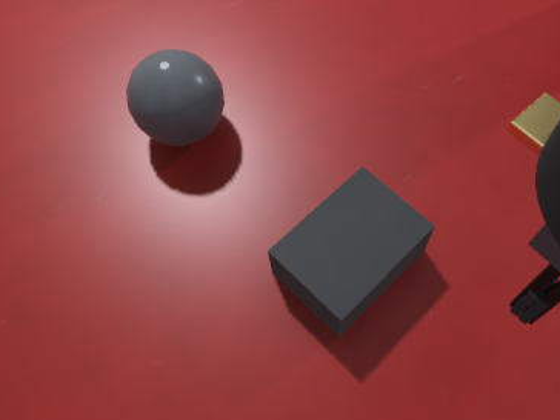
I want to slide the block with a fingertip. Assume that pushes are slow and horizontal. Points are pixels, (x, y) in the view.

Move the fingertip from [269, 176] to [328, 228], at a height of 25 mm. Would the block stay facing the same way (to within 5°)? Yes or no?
Yes
